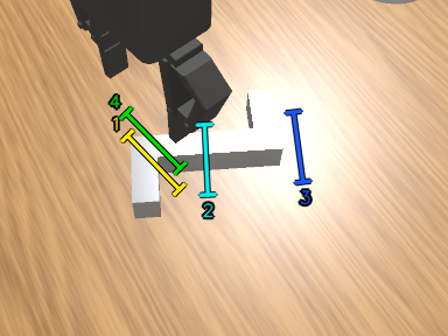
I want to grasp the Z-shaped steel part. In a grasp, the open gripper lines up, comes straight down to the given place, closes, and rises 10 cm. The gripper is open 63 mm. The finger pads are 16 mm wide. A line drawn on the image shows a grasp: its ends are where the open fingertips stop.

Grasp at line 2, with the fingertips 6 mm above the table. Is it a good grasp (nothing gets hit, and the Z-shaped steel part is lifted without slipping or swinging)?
Yes.
